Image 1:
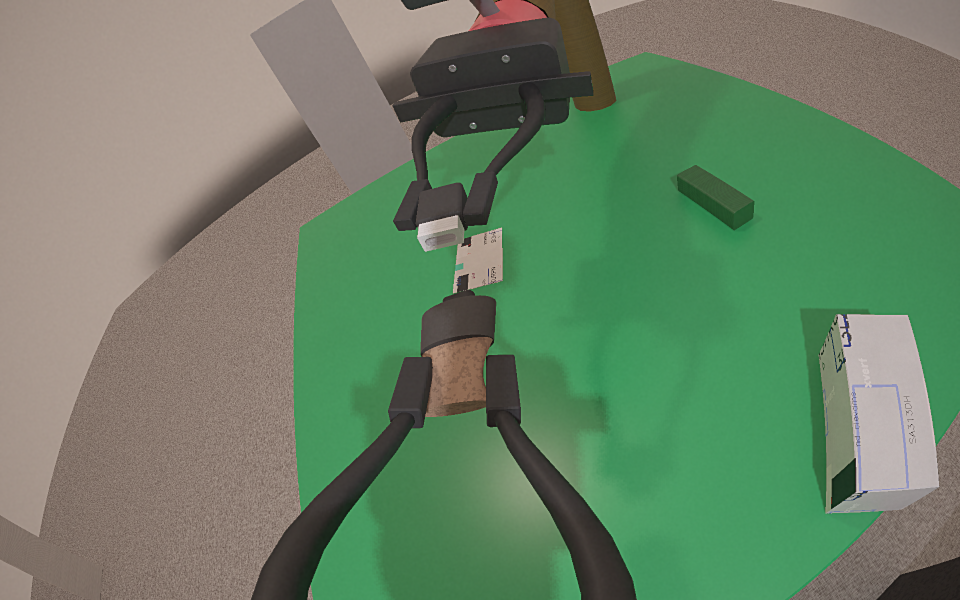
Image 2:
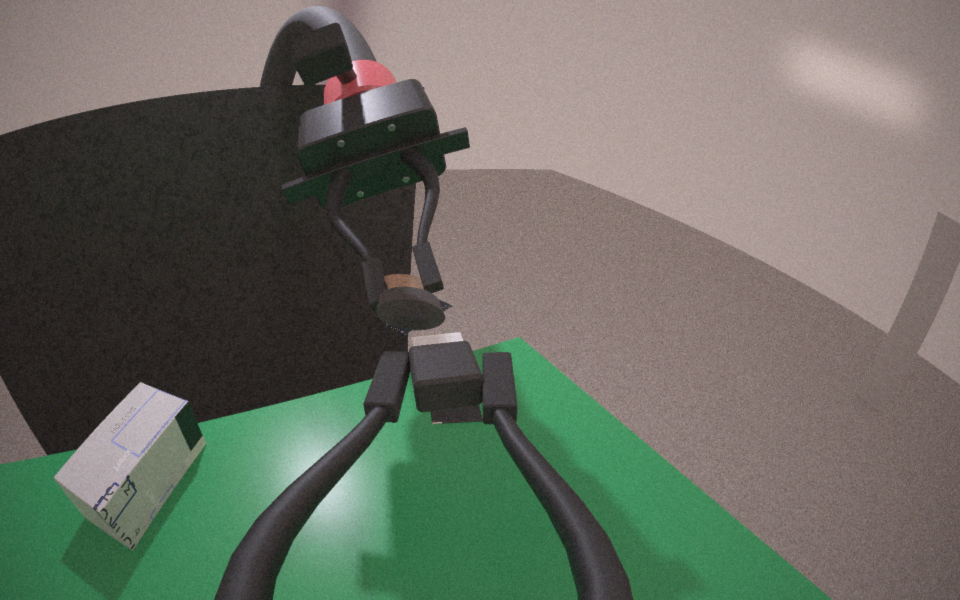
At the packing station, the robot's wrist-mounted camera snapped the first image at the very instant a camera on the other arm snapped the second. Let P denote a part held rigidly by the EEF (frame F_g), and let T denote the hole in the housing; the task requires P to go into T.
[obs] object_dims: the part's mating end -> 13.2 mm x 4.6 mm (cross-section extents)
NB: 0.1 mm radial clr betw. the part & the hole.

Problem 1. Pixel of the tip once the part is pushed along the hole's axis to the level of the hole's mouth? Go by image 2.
[418, 357]
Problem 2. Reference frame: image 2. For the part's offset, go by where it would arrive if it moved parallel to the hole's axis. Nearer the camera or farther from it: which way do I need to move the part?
Nearer the camera.
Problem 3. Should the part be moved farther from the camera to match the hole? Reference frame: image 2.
No
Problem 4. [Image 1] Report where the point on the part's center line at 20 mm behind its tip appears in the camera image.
[456, 343]
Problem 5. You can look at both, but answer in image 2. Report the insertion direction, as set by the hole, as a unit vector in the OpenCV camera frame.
[0.22, 0.40, -0.89]
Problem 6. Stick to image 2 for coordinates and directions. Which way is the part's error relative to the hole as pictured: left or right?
Left
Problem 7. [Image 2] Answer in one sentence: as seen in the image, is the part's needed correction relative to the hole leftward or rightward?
Its needed correction is rightward.
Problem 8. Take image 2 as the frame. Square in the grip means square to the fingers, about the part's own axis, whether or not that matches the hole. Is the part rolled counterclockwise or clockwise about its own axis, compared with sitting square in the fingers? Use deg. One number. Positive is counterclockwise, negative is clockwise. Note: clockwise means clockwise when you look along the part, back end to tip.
26
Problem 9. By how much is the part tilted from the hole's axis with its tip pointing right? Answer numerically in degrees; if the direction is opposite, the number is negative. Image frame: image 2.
-2
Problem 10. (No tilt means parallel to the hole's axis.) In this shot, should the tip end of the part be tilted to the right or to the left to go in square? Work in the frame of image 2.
It should be tilted to the right.
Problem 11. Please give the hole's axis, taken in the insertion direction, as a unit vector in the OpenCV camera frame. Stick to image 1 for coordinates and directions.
[-0.02, -0.79, 0.61]
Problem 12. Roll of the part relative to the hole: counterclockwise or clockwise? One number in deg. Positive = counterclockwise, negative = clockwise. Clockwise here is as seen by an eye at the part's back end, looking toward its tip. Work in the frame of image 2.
12
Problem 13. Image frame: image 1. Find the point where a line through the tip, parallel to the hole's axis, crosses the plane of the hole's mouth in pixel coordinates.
[459, 243]
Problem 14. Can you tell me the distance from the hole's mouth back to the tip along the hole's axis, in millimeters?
28.1
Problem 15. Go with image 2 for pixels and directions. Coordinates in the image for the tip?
[411, 322]
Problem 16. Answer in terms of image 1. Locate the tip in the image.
[458, 296]
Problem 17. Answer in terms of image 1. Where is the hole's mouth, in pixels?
[440, 239]
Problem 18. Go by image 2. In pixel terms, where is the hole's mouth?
[436, 345]
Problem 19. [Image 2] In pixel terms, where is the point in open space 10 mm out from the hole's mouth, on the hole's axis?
[433, 332]
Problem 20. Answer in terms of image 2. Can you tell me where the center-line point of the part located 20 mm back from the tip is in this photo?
[409, 302]
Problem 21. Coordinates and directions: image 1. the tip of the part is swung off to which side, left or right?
right
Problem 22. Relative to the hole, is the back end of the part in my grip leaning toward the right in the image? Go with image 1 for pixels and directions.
No
